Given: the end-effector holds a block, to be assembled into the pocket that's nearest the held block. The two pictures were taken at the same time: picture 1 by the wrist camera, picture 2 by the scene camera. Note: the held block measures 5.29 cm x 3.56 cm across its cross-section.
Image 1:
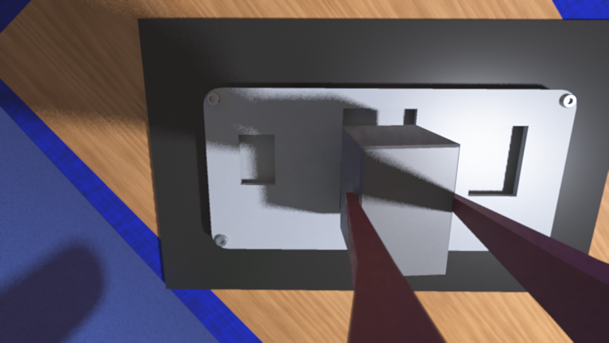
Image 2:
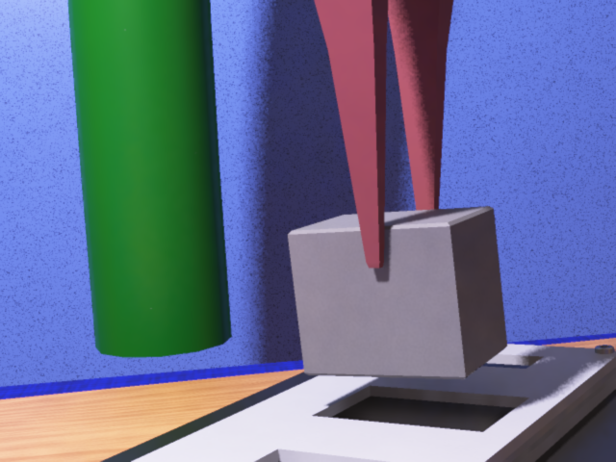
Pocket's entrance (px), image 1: (377, 161)
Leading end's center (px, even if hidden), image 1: (376, 177)
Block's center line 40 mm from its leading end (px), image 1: (402, 209)
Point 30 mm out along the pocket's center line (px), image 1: (391, 176)
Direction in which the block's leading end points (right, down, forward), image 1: [-0.03, -0.27, 0.96]
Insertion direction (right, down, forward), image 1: [0.01, -0.24, 0.97]
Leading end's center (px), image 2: (406, 362)
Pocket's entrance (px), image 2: (421, 406)
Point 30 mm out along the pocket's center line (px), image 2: (415, 309)
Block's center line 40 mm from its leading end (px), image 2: (392, 235)
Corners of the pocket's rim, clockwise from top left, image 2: (310, 415), (369, 385), (530, 397), (483, 432)
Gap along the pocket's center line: 12.8 mm
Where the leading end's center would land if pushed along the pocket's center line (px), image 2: (409, 402)
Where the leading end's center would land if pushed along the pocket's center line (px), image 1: (370, 170)
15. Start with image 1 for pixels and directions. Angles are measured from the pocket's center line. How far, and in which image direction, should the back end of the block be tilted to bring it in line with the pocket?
2° to the left
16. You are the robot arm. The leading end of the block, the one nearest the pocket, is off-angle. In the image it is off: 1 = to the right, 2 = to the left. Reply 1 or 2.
2
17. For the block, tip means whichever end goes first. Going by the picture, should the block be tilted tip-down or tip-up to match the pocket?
tip-down
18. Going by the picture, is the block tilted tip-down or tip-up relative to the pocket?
tip-up
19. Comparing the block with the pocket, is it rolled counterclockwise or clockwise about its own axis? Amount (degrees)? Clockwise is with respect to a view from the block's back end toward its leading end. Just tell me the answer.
Counterclockwise, 1°
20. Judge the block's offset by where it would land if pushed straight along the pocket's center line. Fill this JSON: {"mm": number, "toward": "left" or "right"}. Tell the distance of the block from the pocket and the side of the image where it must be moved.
{"mm": 3.0, "toward": "right"}
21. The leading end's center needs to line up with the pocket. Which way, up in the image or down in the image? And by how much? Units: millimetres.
Up, 5.4 mm
